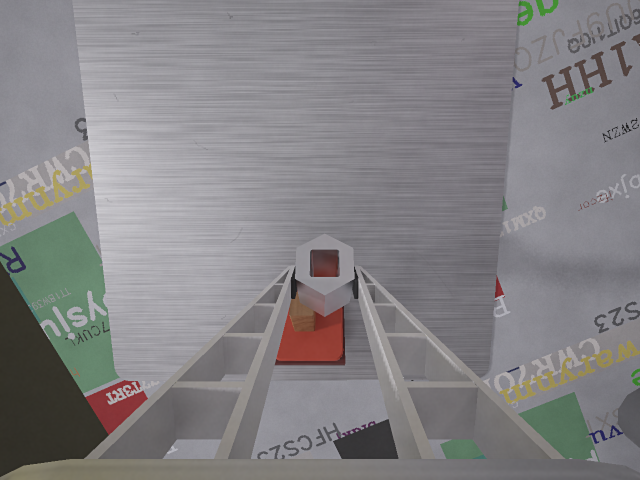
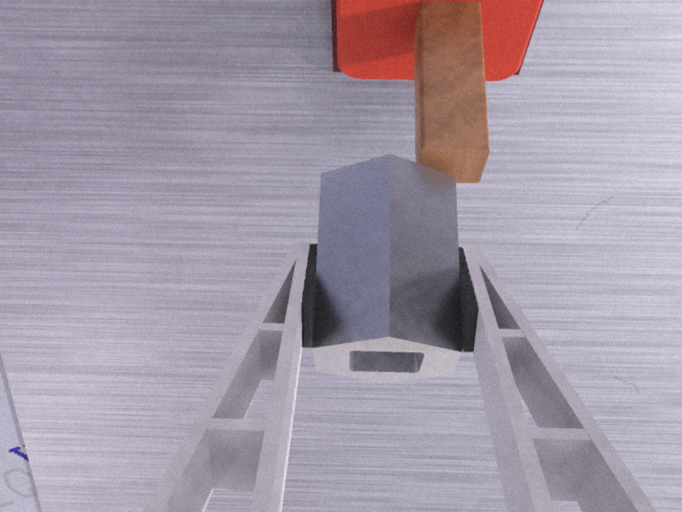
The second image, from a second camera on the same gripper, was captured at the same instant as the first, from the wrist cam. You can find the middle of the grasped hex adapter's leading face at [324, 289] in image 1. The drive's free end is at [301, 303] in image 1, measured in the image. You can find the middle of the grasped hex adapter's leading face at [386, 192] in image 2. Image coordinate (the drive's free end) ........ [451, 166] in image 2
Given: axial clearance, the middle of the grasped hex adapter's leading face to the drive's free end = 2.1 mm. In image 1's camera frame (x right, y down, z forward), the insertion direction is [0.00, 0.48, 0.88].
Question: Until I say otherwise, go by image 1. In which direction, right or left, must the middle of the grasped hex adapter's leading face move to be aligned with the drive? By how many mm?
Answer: Left, 12.7 mm
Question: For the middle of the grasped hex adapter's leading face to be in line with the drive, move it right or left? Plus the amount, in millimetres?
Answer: Left, 12.7 mm
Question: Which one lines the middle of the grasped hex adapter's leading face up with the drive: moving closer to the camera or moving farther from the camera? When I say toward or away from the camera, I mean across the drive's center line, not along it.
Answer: Closer
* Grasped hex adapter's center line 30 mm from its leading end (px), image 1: [324, 267]
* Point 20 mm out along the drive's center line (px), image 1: [299, 290]
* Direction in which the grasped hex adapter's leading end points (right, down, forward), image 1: [0.00, 0.46, 0.89]
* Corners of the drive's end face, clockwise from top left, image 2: [421, 147], [490, 149], [479, 183], [415, 181]
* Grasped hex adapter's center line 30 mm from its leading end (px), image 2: [385, 336]
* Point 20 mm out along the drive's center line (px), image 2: [454, 262]
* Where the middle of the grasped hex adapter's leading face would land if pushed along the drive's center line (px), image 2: [386, 183]
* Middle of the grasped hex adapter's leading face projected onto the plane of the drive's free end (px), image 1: [324, 290]
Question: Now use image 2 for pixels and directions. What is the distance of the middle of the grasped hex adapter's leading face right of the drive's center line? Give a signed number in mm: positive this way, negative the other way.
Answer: -12.7
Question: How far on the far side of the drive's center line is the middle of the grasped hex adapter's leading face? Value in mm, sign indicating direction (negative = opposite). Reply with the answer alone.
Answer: +5.9
